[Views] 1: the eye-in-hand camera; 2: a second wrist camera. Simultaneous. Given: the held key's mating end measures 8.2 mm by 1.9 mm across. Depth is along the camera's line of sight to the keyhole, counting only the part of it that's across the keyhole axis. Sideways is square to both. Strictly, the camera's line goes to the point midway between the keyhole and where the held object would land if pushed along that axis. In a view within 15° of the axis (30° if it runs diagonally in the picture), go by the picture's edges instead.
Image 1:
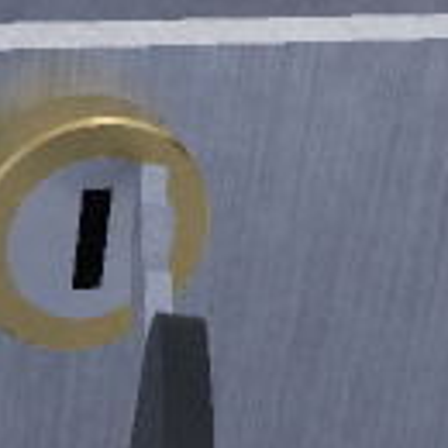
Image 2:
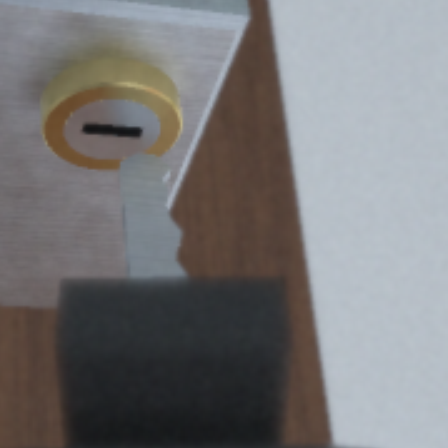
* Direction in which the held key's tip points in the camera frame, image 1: [-0.05, -0.60, 0.80]
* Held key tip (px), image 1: [148, 185]
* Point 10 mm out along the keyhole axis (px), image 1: [136, 298]
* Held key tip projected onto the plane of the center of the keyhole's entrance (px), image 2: [144, 147]

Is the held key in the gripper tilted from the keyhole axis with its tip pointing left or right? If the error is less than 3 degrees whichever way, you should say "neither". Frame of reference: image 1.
Right
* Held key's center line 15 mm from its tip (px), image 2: [152, 217]

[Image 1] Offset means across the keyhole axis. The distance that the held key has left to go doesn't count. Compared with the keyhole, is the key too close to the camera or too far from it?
Too close

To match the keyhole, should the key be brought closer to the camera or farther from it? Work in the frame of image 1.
Farther
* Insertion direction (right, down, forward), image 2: [-0.10, -0.88, 0.47]
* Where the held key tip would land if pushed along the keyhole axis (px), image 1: [138, 173]
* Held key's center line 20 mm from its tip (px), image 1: [152, 325]
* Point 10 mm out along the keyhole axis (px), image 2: [116, 186]
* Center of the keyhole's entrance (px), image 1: [91, 239]
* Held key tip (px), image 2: [145, 159]

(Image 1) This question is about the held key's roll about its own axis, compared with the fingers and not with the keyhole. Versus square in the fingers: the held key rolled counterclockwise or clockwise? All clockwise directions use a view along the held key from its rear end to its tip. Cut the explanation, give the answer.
Clockwise
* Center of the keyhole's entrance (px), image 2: [112, 130]
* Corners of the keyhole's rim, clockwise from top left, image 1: [82, 189], [112, 188], [101, 287], [71, 290]
